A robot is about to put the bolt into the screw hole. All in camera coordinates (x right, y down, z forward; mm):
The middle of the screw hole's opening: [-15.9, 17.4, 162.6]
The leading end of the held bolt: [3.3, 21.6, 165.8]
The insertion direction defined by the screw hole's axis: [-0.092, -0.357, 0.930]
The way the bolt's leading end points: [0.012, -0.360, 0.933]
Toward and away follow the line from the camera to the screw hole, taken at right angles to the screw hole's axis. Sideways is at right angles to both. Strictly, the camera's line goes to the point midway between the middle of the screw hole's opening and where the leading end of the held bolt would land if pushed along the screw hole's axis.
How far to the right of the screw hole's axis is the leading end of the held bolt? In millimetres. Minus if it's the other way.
+18.8

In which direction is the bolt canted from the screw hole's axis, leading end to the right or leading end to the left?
Right

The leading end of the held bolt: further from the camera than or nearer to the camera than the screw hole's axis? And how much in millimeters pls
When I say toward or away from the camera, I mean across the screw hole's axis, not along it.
Further, 6.8 mm
